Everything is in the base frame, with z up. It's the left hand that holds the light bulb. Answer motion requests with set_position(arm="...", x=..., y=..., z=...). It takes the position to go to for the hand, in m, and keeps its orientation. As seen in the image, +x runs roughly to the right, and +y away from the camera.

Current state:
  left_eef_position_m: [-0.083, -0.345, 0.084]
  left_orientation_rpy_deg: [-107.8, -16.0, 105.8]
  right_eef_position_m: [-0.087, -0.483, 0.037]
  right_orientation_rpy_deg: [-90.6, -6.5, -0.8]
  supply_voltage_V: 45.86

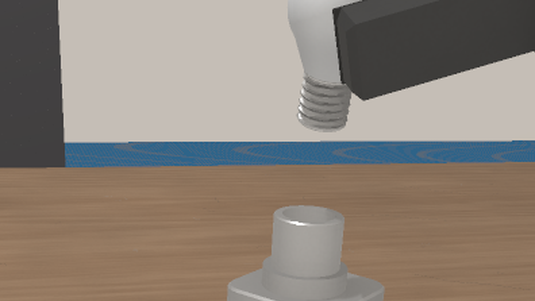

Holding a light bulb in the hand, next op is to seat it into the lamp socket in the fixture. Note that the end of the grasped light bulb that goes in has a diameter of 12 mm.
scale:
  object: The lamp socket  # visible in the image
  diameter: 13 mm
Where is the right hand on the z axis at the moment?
0.037
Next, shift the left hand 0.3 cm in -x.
set_position(arm="left", x=-0.086, y=-0.345, z=0.084)
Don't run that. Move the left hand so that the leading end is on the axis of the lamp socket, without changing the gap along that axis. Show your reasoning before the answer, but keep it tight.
Now at [-0.083, -0.345, 0.084]
Move by [-0.001, -0.003, 0.000]
x: -0.083 - 0.001 = -0.084
y: -0.345 - 0.003 = -0.348
z: 0.084 + 0.000 = 0.084
Answer: set_position(arm="left", x=-0.084, y=-0.348, z=0.084)
